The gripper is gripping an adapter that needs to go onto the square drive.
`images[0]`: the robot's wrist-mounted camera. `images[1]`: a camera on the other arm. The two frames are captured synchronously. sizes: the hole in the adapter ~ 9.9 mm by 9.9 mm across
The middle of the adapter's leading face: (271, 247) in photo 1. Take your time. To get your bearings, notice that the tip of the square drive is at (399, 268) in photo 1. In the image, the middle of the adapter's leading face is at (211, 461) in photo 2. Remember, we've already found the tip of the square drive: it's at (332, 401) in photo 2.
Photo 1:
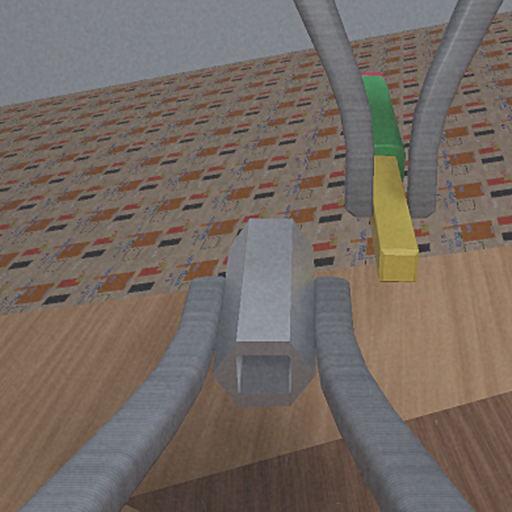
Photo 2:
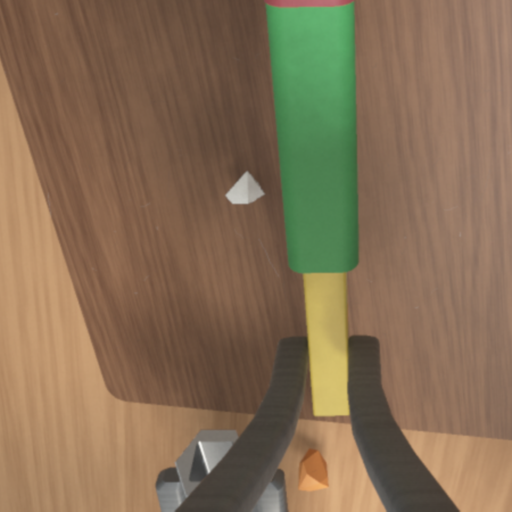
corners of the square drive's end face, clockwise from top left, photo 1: (383, 253), (416, 254), (414, 282), (381, 281)
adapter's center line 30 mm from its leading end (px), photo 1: (265, 352)
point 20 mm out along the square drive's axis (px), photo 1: (409, 323)
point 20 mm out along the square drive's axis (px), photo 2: (334, 449)
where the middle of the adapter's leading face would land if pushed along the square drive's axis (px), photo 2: (207, 441)
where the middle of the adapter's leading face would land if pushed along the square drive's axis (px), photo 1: (273, 228)
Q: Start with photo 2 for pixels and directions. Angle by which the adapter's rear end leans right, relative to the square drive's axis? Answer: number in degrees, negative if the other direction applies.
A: 2
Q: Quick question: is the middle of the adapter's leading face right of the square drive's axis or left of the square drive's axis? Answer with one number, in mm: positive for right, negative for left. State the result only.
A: -32
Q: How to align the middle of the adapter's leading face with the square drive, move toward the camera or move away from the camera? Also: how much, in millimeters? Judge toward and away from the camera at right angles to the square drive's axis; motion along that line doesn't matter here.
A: away, 3 mm
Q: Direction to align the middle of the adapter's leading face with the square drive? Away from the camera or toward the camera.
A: away
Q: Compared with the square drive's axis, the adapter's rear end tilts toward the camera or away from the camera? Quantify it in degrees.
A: away, 6°
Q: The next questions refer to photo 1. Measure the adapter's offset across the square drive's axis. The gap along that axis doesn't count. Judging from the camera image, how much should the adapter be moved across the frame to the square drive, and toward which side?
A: 30 mm toward the right
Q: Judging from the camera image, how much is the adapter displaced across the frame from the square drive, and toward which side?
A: 30 mm toward the left
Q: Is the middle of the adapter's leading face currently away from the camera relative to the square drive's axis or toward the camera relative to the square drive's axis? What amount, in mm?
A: toward, 13 mm
